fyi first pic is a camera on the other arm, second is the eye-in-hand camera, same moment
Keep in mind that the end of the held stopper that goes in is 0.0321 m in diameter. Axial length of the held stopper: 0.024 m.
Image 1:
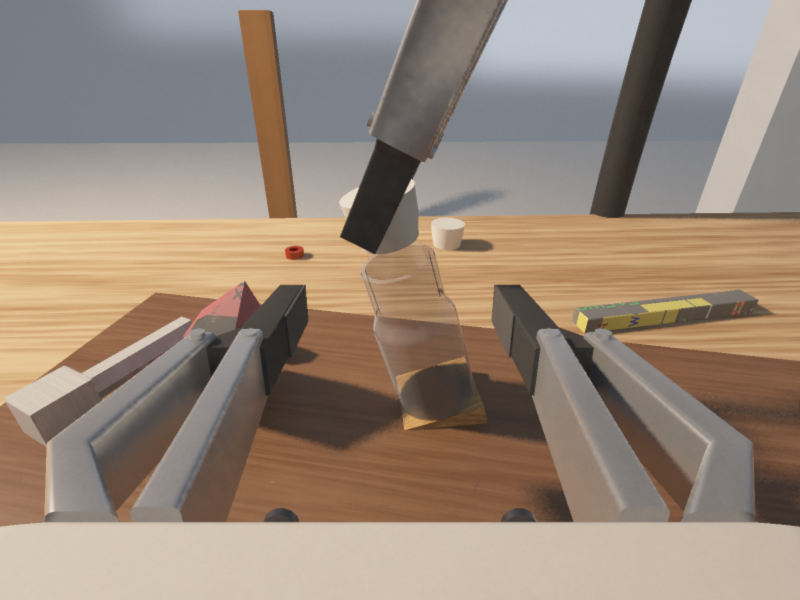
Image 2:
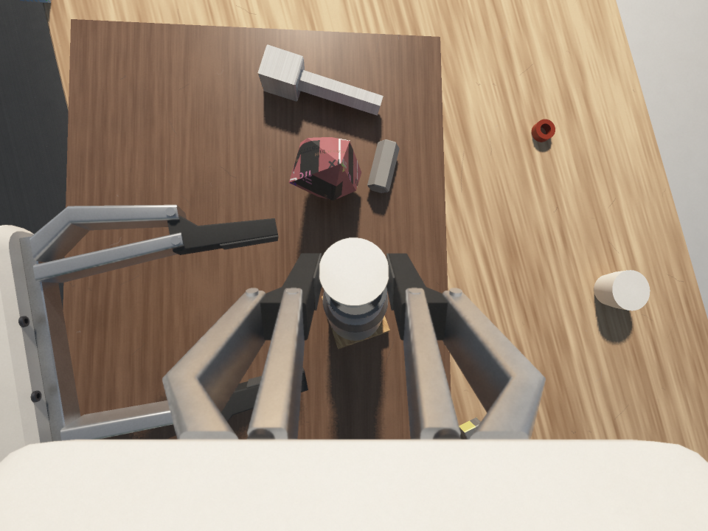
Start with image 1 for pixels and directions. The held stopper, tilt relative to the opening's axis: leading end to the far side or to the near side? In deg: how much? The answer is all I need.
0°
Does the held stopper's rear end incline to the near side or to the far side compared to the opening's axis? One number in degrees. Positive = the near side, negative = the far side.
0
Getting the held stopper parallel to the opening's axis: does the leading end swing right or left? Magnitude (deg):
1° right
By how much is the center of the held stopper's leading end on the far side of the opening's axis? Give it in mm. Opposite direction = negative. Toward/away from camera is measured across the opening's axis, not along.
-1
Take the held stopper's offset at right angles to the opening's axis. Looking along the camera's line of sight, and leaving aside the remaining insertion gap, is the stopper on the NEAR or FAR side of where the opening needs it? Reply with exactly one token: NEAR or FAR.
NEAR
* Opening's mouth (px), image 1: x=397, y=261
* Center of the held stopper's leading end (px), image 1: x=390, y=240
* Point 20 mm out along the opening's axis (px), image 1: x=385, y=223
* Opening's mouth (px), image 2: x=355, y=287
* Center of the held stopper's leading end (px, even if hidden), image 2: x=353, y=282
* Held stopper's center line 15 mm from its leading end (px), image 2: x=353, y=275
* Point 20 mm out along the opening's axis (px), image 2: x=355, y=277
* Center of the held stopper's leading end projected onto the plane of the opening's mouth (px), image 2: x=353, y=287
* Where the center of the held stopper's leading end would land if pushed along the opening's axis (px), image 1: x=397, y=262
